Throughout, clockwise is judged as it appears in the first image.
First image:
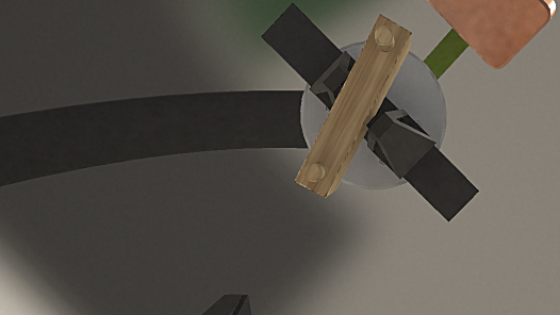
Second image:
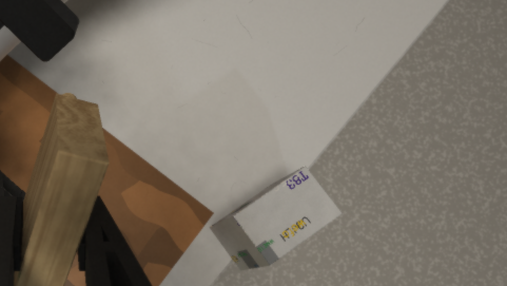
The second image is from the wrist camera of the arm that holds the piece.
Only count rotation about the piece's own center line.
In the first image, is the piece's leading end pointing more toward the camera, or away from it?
Toward

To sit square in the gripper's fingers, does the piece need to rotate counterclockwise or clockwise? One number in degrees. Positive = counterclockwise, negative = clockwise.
-16
